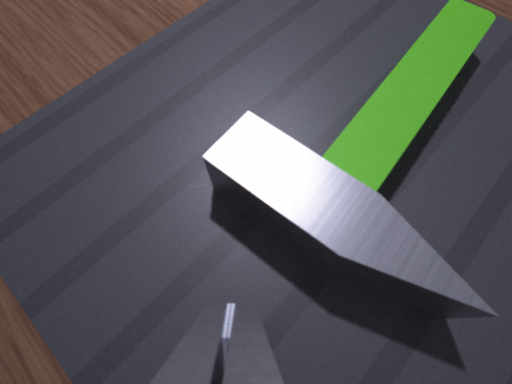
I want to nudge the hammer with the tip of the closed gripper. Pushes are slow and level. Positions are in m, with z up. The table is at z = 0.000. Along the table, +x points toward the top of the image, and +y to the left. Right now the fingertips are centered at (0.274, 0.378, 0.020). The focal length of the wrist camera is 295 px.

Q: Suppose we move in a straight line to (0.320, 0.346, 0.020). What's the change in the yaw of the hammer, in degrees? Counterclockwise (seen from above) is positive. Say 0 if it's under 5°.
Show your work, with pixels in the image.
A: The push goes from (232, 320) to (311, 201).
In the image, it goes mostly up.
The center of mass is at (320, 198). Projected to the push's height, it's at (322, 193).
The push's line passes through the center of mass.
Pushing up, through the center of mass, slides it with almost no turn.
Answer: 0
